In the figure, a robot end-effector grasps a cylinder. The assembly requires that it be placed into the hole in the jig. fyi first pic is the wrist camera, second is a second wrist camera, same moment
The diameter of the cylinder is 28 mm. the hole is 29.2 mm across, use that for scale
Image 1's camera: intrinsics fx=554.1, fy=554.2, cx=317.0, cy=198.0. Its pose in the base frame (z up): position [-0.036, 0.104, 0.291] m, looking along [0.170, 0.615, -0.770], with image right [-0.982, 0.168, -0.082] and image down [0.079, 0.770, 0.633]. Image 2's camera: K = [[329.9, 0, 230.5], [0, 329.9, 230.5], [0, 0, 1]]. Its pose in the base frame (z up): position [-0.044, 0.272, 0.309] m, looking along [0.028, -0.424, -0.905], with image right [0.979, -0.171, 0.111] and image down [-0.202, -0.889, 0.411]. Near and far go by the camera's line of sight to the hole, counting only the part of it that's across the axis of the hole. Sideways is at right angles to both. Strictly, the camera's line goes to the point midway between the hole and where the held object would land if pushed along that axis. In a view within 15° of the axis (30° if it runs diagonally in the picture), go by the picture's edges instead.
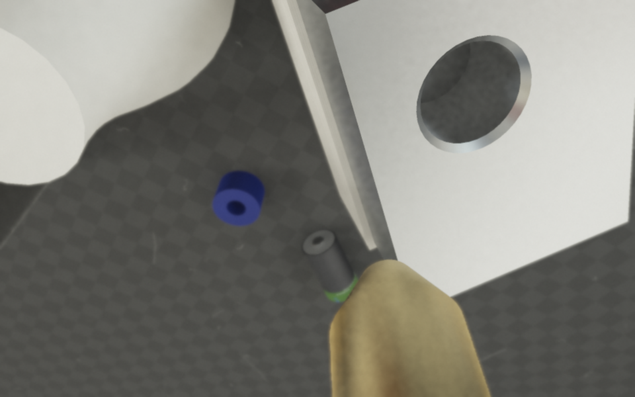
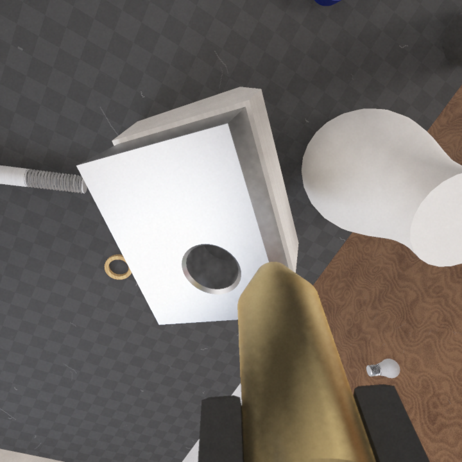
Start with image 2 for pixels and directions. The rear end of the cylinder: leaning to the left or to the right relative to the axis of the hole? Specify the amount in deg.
14° right
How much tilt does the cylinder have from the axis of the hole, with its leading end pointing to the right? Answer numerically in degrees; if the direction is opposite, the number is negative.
-14
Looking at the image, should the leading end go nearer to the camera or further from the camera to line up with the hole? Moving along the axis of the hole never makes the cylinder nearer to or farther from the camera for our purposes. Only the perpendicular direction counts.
further
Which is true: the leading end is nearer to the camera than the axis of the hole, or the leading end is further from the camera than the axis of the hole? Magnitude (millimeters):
36 mm nearer
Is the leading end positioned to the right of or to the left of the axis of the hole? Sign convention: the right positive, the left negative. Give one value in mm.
+26
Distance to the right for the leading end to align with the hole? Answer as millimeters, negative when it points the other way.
-26
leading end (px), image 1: (387, 280)
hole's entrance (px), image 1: (474, 97)
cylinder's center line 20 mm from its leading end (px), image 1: (399, 346)
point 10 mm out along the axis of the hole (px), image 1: (494, 113)
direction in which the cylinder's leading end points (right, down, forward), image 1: [-0.01, -0.53, 0.85]
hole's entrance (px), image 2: (210, 270)
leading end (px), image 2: (272, 274)
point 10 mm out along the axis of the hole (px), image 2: (205, 281)
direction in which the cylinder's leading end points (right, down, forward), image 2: [-0.01, -0.53, 0.85]
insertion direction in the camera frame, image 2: [0.22, -0.49, 0.84]
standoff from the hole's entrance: 33 mm
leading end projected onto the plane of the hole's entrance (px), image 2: (280, 232)
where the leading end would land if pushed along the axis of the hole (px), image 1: (345, 204)
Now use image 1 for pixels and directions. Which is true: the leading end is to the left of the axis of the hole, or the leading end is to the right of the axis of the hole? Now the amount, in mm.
45 mm left
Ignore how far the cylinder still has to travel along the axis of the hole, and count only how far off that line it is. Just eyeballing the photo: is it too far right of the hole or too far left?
It's too far left.
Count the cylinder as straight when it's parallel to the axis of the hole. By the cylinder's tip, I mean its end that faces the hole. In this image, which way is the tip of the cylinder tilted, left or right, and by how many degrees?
Right, 10 degrees
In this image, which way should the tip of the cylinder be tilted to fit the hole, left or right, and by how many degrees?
Left, 10 degrees
